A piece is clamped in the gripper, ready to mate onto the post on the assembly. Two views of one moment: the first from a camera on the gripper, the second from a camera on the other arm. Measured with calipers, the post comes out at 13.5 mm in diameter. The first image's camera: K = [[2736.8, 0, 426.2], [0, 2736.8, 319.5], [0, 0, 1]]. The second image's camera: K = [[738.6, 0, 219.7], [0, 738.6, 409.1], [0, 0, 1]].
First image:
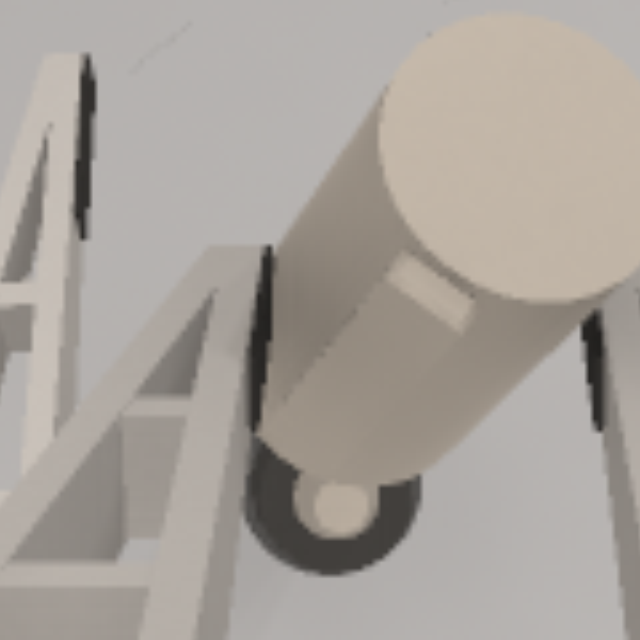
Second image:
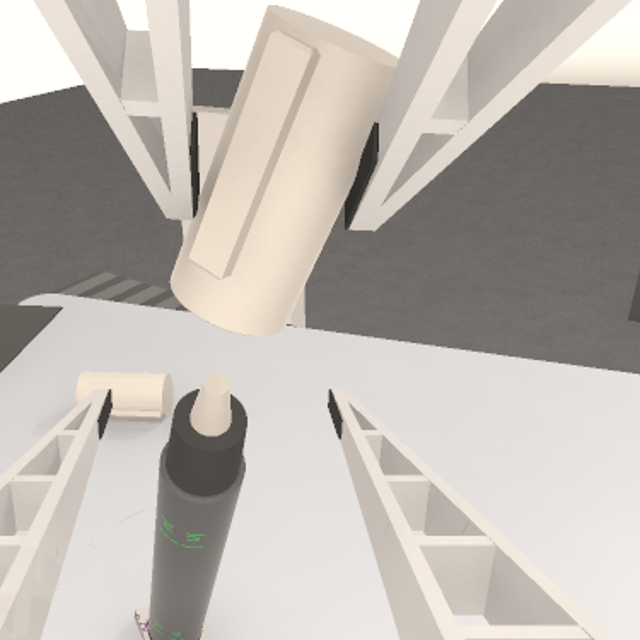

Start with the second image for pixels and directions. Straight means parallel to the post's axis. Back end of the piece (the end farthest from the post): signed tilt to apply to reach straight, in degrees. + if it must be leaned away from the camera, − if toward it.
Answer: -22°
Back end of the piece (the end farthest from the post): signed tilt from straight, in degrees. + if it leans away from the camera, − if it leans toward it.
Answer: 22°
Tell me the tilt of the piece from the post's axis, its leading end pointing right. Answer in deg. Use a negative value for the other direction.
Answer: -12
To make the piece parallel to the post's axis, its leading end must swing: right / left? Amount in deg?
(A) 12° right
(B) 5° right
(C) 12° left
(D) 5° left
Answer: A
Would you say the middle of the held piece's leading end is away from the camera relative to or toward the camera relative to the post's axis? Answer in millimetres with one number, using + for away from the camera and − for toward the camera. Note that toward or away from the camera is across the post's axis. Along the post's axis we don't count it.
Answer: 10.9
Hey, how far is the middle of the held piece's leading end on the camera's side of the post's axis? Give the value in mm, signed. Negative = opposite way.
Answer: -10.9
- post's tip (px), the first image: (341, 506)
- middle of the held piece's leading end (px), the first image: (353, 364)
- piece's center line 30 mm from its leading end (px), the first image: (483, 209)
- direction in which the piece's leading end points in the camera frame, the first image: [-0.30, 0.34, 0.89]
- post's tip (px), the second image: (216, 383)
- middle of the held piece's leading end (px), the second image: (228, 301)
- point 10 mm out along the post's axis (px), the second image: (223, 343)
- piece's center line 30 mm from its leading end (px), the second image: (309, 107)
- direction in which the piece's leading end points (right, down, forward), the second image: [-0.34, 0.76, 0.56]
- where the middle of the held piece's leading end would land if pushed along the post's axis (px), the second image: (223, 328)
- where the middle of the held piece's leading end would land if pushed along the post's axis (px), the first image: (350, 362)
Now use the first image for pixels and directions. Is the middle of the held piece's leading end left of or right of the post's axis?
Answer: right
